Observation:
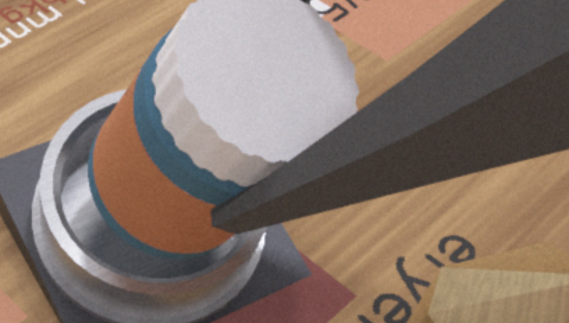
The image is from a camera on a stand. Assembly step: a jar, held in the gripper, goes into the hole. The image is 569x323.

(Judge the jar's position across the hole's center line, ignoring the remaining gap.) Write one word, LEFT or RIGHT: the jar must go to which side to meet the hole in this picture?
LEFT
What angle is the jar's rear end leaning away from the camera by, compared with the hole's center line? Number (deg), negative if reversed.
-1.7
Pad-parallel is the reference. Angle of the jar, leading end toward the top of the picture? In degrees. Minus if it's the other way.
4.8
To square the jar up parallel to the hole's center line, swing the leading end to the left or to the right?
Right
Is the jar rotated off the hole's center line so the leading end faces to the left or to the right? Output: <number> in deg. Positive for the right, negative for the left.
-13.3
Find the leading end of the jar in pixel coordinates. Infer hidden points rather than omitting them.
(166, 182)
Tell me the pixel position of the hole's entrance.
(158, 185)
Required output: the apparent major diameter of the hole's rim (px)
194 px
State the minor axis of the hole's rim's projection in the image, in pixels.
170 px
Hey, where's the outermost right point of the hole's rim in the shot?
(251, 208)
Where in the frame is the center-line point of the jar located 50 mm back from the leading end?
(254, 86)
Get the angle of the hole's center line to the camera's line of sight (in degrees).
27.8°
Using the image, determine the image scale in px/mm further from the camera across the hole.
3.7
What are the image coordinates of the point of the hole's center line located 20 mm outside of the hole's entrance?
(168, 144)
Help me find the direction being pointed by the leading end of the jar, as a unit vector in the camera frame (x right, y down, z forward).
[-0.41, 0.35, 0.84]
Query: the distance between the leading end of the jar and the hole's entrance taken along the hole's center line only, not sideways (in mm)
4.2 mm
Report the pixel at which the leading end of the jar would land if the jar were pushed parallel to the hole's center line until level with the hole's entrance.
(164, 190)
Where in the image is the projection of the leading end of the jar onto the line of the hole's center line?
(160, 177)
